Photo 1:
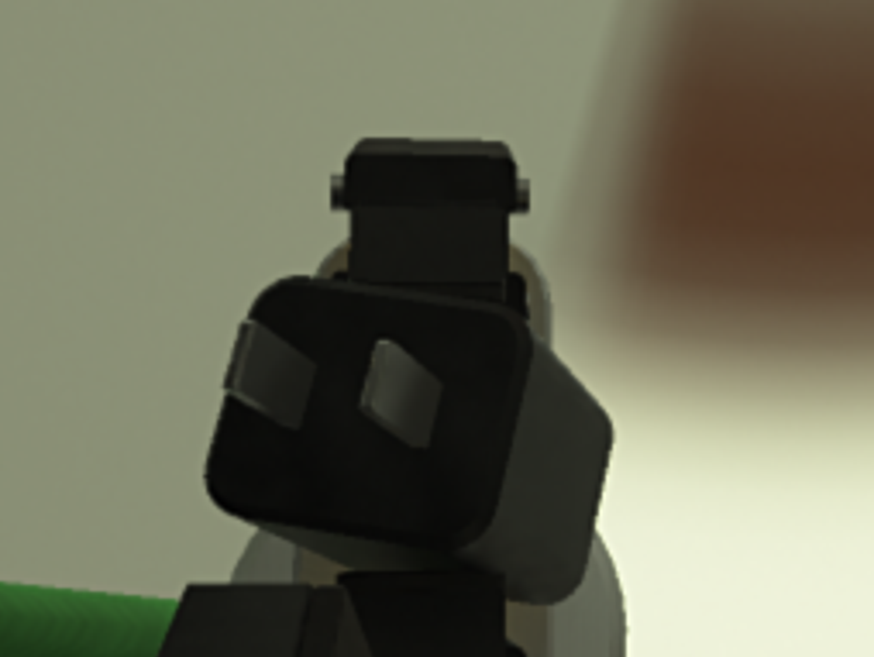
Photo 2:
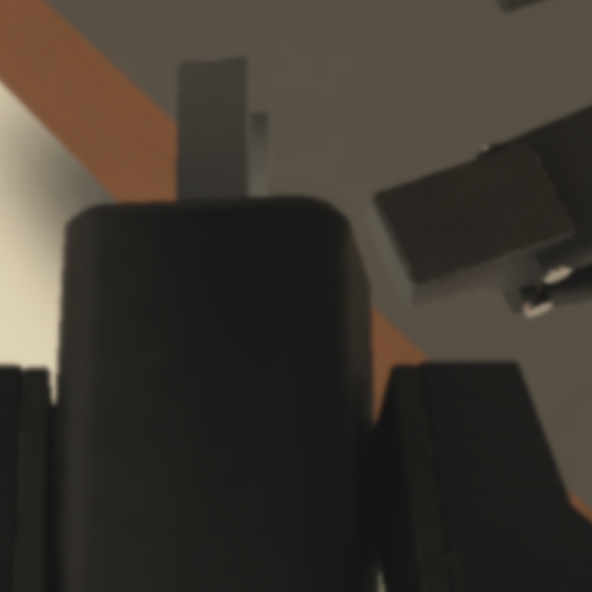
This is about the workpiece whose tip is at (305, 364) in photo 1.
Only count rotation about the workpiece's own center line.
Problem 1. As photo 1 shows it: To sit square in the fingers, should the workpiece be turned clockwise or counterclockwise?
counterclockwise

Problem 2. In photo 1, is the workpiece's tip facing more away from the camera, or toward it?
toward

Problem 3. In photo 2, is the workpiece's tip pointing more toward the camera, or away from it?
away

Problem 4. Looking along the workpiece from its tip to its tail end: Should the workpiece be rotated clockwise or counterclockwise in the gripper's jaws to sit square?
counterclockwise
